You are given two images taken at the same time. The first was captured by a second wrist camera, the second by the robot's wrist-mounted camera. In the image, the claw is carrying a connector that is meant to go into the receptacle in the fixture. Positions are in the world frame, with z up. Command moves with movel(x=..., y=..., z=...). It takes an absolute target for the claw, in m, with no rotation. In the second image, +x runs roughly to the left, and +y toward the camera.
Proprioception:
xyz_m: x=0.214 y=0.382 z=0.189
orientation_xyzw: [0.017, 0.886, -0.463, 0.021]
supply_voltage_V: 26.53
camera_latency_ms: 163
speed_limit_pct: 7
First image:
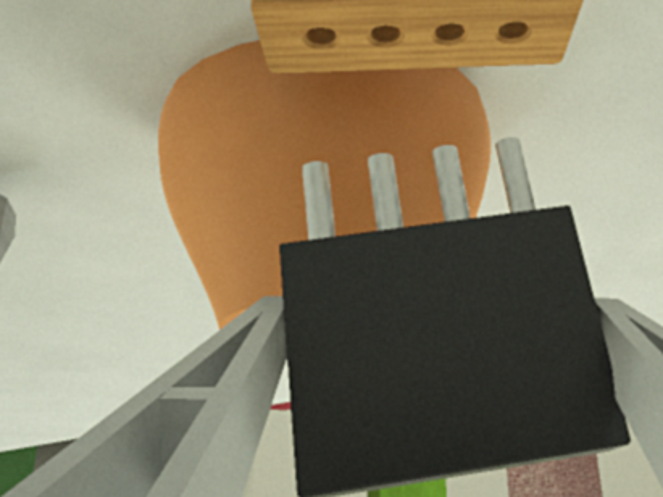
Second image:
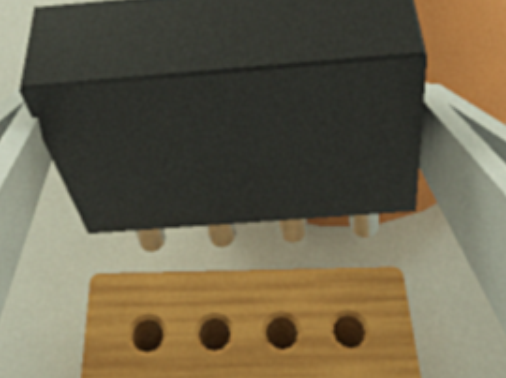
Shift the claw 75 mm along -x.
movel(x=0.139, y=0.382, z=0.189)
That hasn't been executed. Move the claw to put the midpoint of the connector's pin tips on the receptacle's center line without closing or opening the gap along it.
movel(x=0.215, y=0.388, z=0.189)
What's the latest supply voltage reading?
26.53 V
